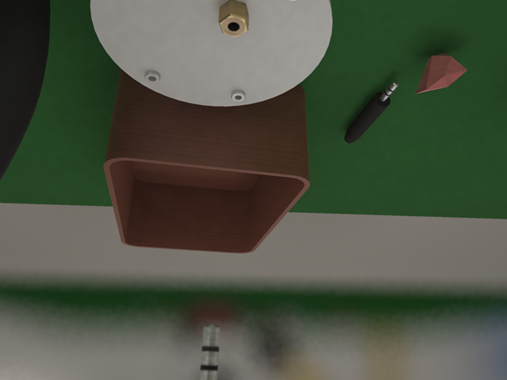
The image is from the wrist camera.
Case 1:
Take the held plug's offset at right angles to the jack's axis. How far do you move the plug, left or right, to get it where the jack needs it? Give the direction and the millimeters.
2.4 mm right
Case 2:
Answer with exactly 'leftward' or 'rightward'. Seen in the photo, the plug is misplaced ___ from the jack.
leftward
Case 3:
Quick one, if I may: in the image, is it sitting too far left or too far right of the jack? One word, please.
left
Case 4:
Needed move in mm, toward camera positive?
-2.4 mm
